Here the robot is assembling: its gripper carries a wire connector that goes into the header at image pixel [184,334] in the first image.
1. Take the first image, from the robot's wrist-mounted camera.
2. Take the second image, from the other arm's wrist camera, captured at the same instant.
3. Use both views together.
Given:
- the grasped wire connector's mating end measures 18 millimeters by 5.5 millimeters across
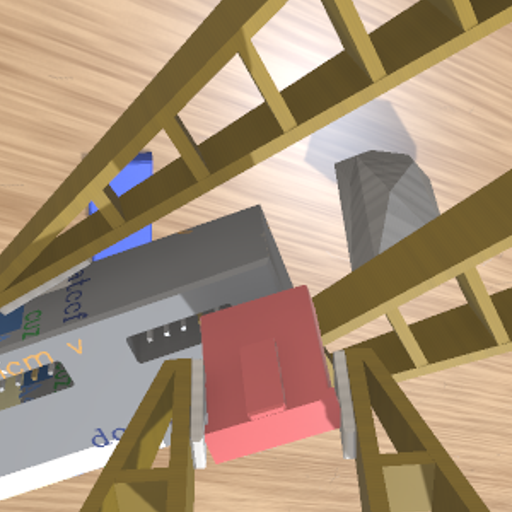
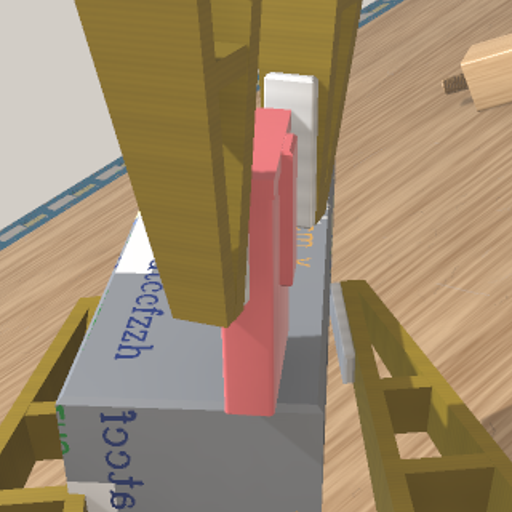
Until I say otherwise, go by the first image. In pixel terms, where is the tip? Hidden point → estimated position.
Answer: (257, 312)
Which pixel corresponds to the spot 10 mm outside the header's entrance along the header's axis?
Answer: (186, 372)
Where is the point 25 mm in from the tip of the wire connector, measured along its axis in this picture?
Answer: (272, 414)
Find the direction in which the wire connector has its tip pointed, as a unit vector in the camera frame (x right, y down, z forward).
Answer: [-0.12, -0.64, 0.76]
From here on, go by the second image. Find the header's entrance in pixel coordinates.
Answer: (262, 323)
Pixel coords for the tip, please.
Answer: (258, 370)
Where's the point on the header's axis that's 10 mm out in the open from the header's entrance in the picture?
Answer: (261, 255)
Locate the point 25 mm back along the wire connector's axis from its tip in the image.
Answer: (255, 172)
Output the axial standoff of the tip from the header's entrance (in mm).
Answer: 2 mm
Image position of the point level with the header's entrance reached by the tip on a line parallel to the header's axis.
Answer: (258, 381)
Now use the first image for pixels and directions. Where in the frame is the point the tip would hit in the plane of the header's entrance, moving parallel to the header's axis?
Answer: (256, 306)
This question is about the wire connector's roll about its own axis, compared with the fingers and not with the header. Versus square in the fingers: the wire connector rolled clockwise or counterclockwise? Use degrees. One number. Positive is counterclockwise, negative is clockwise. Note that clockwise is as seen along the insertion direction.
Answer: 15
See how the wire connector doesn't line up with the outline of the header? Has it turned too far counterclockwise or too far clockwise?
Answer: clockwise
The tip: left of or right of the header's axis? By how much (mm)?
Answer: Right, 12 mm
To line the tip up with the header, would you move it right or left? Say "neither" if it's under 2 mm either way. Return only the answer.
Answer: Left
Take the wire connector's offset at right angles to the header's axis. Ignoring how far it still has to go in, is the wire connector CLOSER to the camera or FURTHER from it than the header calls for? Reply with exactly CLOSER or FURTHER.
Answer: CLOSER
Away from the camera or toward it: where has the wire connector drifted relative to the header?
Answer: Toward it
